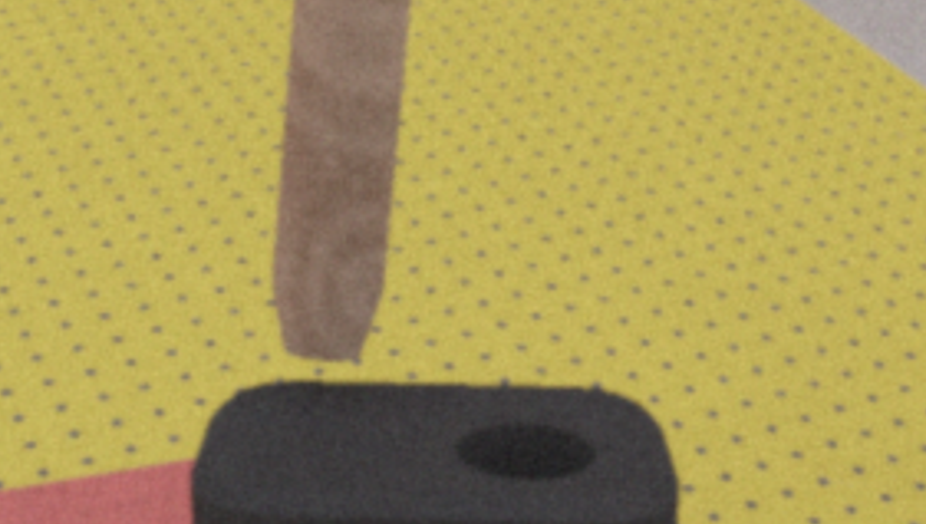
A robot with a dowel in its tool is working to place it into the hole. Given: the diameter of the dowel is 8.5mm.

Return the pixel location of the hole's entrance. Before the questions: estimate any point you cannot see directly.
(525, 450)
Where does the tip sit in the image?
(322, 352)
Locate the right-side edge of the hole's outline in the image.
(596, 452)
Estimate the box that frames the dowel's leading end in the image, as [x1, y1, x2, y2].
[283, 342, 360, 362]
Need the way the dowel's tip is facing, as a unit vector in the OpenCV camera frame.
[-0.10, 0.97, 0.22]
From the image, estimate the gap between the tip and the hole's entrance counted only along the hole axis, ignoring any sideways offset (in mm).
3.5 mm
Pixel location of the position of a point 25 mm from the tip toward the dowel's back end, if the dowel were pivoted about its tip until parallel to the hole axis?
(321, 20)
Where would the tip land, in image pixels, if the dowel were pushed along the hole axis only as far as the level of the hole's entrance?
(322, 394)
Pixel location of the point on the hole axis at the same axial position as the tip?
(527, 405)
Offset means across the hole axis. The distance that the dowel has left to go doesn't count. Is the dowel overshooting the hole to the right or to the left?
left
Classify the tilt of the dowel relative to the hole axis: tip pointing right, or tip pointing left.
left
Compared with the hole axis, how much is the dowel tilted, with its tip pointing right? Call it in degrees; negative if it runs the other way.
-4
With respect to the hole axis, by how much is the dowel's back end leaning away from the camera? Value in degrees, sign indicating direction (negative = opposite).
7
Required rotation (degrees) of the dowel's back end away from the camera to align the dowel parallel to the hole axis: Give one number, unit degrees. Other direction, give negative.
-7
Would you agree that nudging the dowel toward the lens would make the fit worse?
No
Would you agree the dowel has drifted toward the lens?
No
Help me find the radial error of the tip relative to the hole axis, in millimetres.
18.0 mm
